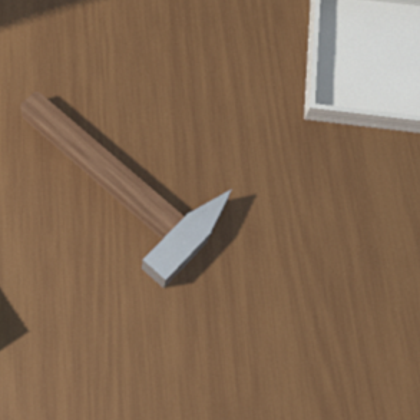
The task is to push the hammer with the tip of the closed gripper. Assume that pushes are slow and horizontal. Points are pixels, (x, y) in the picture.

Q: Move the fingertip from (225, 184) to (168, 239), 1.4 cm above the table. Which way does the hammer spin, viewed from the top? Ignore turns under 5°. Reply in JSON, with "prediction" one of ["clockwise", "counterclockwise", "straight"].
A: {"prediction": "straight"}
